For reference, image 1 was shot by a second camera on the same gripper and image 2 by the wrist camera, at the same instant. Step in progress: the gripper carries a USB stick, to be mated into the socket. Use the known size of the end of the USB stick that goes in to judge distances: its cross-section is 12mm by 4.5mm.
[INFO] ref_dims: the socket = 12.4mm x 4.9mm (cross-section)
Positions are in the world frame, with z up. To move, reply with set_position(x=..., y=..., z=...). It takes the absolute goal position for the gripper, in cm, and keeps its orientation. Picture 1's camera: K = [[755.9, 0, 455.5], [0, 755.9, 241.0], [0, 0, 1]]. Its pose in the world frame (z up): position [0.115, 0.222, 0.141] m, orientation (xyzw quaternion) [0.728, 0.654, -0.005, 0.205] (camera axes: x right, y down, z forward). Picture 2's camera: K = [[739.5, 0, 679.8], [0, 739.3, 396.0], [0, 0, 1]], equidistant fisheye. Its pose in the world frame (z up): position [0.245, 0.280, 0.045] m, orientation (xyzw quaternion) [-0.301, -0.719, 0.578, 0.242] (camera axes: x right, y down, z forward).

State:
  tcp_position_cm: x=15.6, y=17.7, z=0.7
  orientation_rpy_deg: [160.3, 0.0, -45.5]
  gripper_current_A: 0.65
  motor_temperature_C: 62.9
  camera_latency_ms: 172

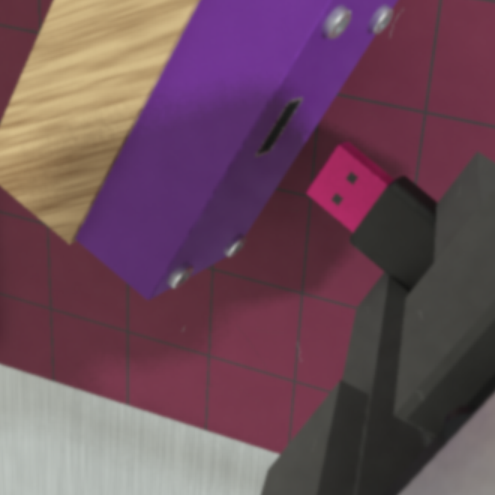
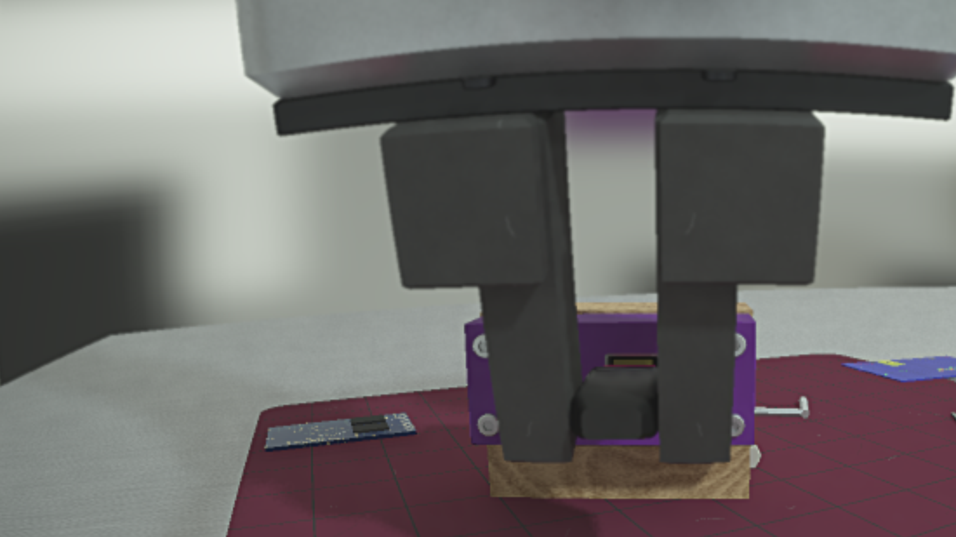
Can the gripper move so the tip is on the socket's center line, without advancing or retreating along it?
set_position(x=15.6, y=17.7, z=0.7)
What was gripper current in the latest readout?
0.65 A
